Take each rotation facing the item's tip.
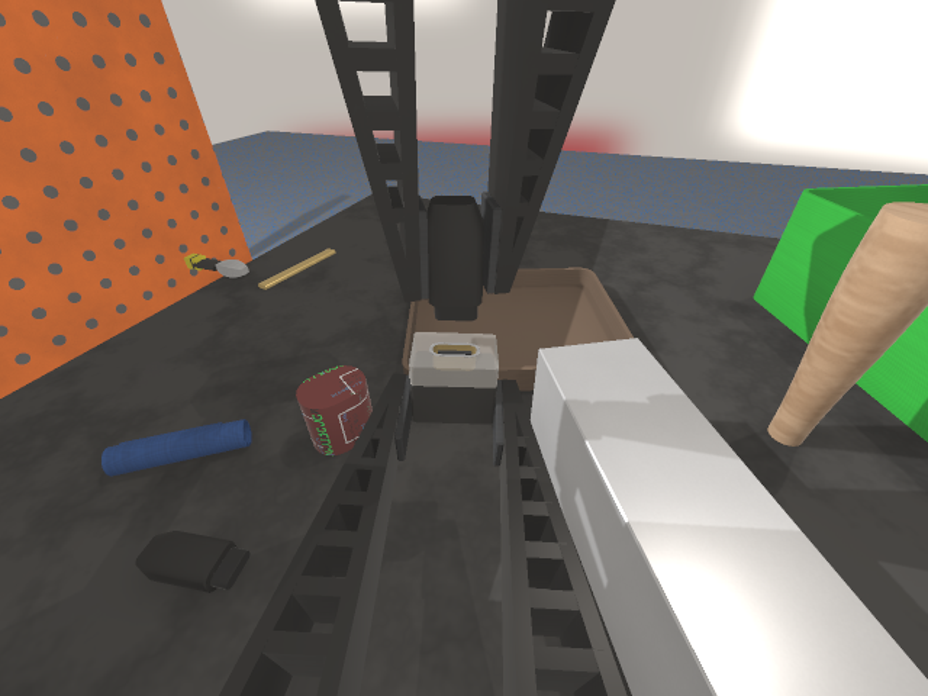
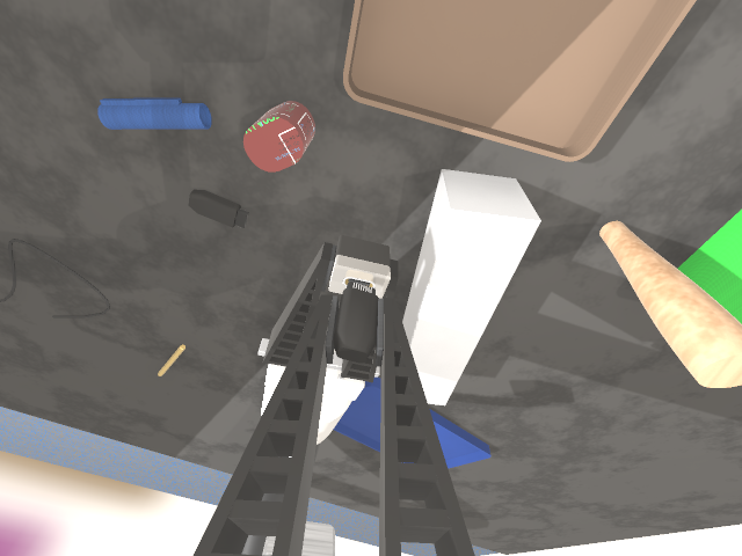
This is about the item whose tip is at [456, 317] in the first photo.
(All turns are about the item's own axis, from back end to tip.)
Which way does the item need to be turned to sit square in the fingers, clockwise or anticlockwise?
Clockwise
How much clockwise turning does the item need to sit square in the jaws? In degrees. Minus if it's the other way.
16
